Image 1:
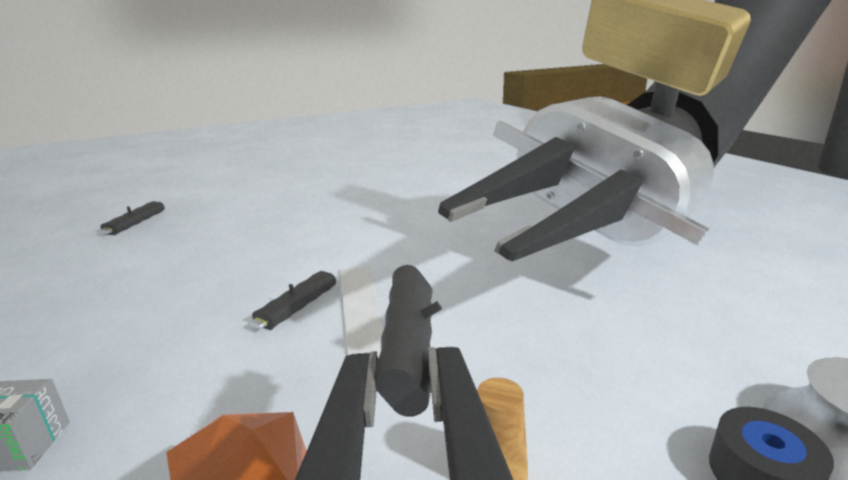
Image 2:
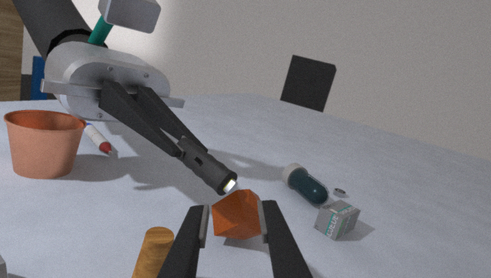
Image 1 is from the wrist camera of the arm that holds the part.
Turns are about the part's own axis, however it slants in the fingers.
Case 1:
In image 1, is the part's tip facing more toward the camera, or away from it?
Away
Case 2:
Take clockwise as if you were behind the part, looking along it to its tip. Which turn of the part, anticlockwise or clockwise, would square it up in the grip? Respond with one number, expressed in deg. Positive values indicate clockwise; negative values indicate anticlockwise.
31.7
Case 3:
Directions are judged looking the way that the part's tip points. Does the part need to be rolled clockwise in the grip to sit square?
Yes
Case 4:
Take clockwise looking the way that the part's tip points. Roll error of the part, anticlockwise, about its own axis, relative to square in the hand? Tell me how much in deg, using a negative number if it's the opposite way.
31.7
